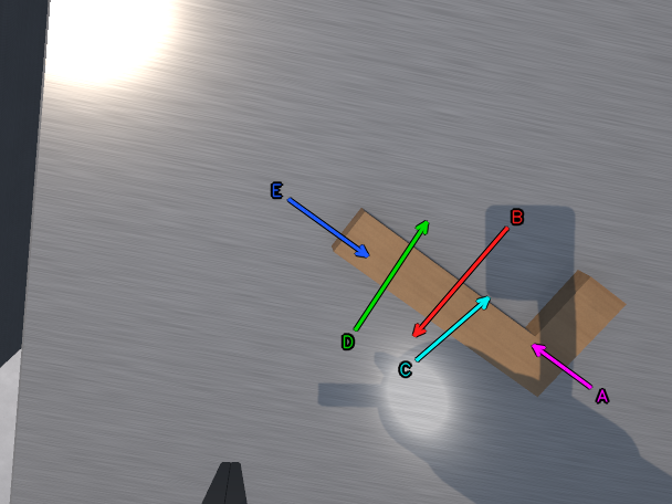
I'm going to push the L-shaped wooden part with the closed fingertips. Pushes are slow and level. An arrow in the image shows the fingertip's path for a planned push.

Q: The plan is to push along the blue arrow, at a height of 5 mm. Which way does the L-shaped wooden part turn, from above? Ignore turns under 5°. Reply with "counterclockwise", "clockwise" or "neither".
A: neither
